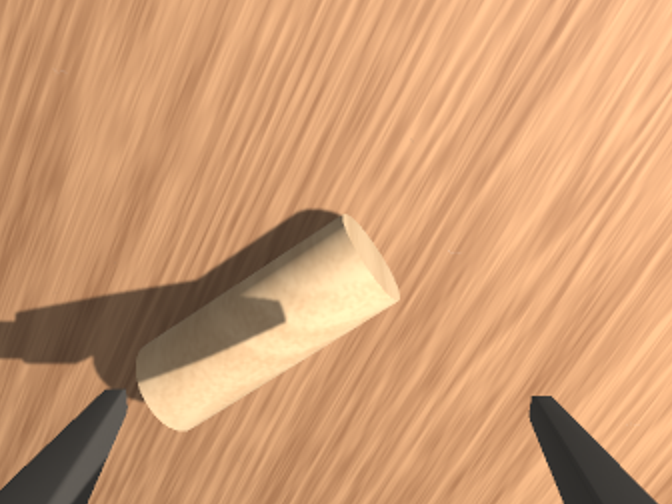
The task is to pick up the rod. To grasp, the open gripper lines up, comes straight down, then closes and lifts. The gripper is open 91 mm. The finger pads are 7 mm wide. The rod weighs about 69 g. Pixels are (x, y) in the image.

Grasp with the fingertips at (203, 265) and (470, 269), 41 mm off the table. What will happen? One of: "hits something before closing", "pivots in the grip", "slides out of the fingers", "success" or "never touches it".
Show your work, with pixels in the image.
Way in: clear.
Between the pads: nothing. They close 3 mm short of it.
Answer: never touches it
